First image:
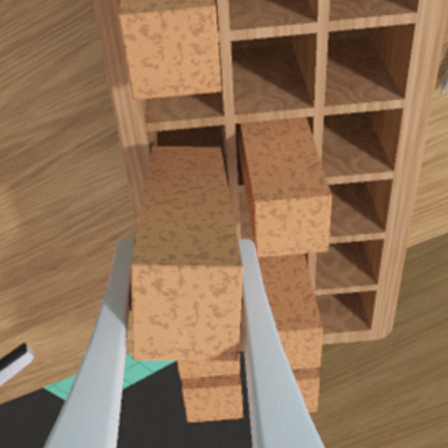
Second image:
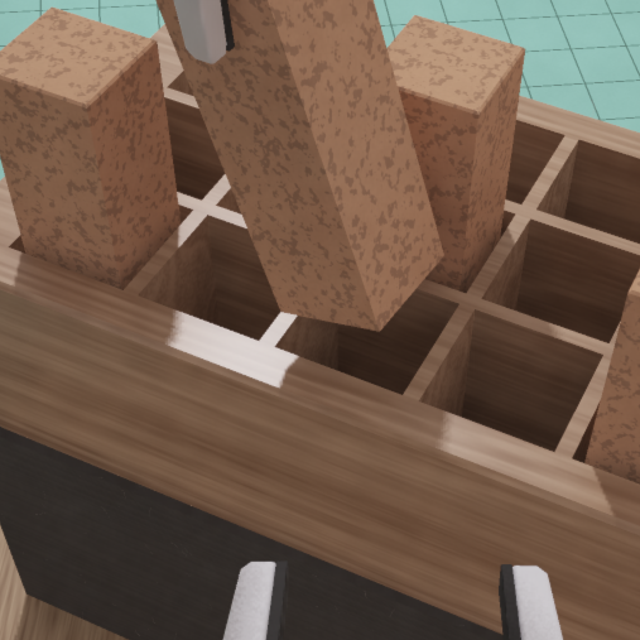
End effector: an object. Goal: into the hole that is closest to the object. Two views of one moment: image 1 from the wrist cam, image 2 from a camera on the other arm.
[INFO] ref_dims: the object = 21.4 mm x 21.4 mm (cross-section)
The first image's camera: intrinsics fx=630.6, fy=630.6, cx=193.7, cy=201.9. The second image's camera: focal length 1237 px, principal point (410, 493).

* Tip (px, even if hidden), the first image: (185, 178)
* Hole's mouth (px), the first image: (189, 160)
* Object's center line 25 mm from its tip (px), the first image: (185, 207)
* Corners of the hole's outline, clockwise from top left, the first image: (146, 131), (225, 124), (229, 186), (156, 193)
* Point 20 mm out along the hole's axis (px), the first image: (191, 197)
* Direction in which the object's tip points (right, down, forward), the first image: [-0.01, -0.36, 0.93]
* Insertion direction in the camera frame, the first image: [-0.04, -0.63, 0.77]
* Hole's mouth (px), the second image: (368, 325)
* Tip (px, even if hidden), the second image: (363, 285)
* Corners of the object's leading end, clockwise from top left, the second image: (348, 244), (441, 258), (379, 331), (284, 312)
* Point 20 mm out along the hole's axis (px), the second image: (370, 241)
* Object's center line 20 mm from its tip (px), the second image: (330, 188)
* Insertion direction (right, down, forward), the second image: [-0.05, 0.60, 0.80]
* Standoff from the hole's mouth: 11 mm
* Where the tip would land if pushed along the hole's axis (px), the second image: (362, 329)
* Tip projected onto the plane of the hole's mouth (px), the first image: (184, 159)
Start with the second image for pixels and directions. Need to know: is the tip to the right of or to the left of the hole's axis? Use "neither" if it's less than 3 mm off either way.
neither
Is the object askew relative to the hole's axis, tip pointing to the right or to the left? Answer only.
Right
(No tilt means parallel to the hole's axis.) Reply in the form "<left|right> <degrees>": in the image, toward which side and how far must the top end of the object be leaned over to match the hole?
right 16.7
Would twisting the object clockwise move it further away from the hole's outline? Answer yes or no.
Yes
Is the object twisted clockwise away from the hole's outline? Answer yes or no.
Yes
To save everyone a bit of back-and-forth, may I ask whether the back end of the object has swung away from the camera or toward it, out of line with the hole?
Away
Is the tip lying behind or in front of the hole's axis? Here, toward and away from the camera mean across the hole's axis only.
In front
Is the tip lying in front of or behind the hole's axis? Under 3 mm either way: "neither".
neither
